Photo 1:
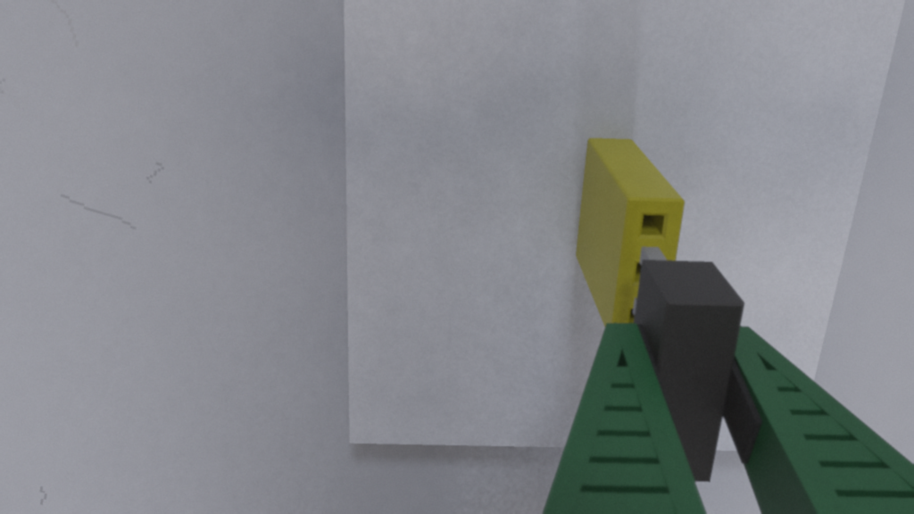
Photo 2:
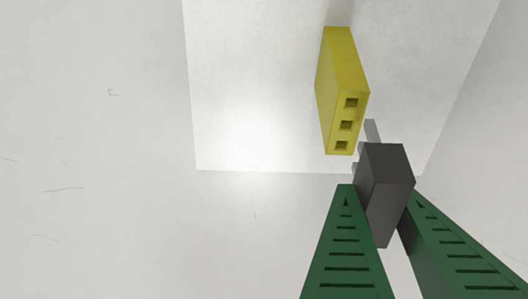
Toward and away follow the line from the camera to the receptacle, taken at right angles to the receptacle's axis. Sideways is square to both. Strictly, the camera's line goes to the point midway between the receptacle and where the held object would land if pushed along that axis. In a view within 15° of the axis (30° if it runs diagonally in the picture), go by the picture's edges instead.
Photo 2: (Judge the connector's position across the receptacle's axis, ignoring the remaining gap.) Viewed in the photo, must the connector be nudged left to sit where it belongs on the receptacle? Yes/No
Yes
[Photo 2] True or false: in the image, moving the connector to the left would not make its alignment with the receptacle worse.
True
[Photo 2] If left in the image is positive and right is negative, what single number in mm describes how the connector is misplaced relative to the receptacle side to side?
-3 mm
